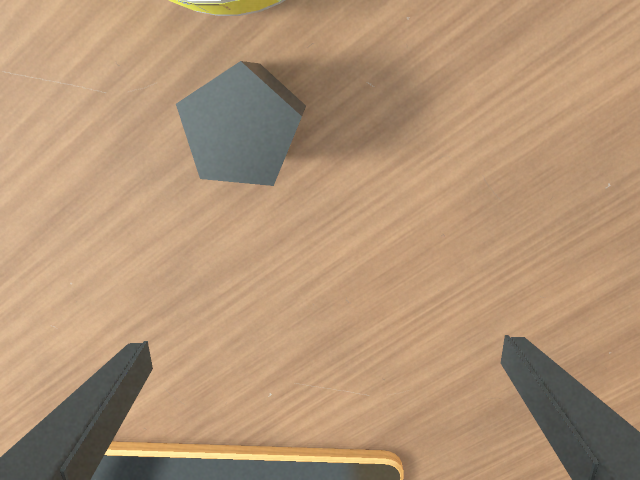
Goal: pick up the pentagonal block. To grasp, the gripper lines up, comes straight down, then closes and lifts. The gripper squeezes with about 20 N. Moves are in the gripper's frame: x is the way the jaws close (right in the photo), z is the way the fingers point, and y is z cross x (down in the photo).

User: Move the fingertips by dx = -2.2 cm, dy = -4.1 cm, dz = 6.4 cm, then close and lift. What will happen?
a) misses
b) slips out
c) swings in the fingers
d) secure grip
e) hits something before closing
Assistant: d

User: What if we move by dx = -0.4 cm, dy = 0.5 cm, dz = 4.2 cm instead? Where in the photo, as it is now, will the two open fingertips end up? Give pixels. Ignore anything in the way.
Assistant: [190, 287] and [435, 283]

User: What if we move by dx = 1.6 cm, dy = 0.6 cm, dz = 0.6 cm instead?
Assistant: [231, 359] and [555, 354]
